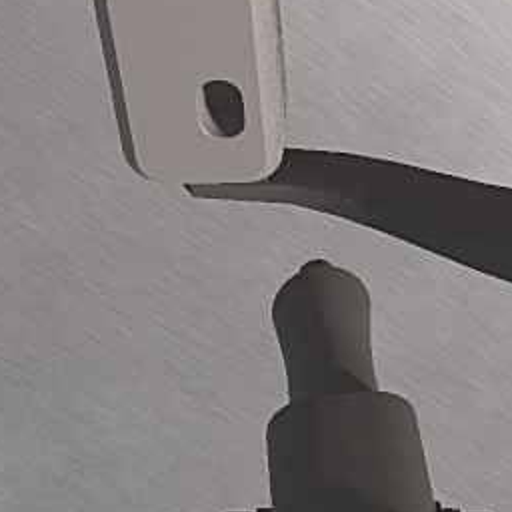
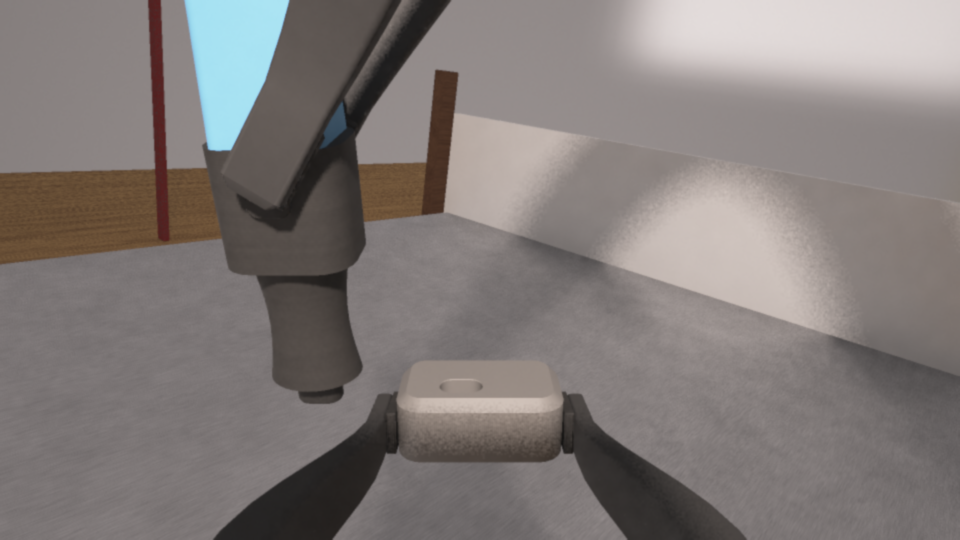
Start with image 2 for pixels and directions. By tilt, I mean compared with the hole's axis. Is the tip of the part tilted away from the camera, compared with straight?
Yes
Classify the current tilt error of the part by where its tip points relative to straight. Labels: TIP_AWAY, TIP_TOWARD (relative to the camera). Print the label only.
TIP_AWAY
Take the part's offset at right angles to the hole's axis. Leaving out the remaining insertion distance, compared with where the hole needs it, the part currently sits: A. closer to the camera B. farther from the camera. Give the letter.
A
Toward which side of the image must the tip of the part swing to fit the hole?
Left
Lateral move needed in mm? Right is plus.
32 mm
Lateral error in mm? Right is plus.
-32 mm
